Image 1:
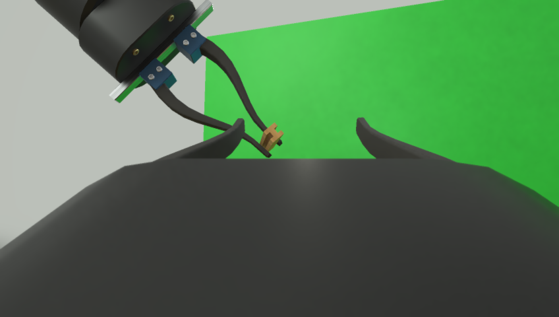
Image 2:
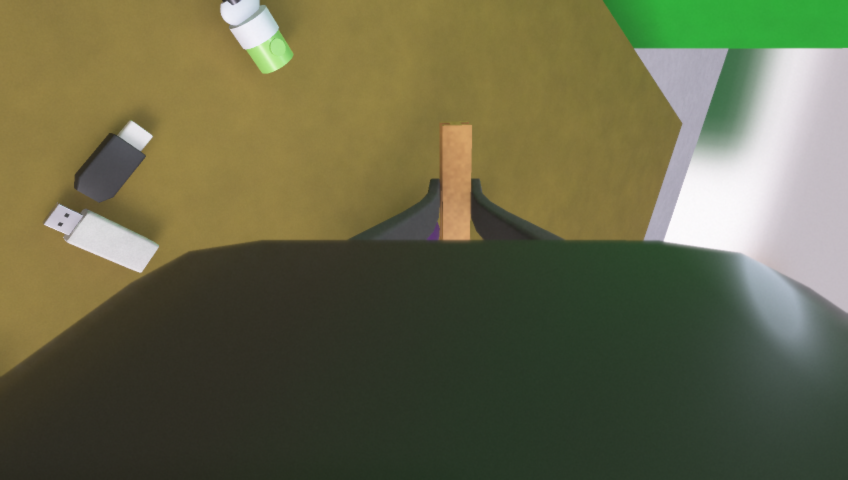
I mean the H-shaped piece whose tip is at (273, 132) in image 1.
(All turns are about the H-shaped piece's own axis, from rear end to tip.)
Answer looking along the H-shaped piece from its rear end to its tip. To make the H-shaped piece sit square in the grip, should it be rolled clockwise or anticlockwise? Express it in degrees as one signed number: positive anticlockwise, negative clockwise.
-8
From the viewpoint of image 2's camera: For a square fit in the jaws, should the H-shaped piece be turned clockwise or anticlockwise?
Clockwise
